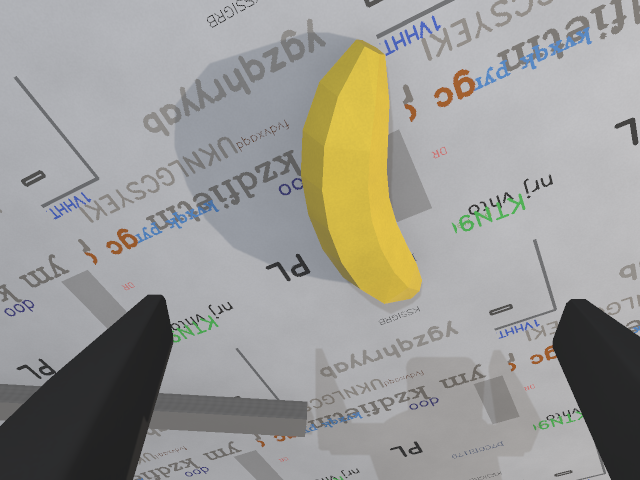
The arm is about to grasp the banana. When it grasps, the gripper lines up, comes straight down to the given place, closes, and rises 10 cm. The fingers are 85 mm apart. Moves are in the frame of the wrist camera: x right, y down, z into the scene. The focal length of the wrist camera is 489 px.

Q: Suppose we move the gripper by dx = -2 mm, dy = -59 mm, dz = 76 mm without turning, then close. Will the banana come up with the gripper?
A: Yes
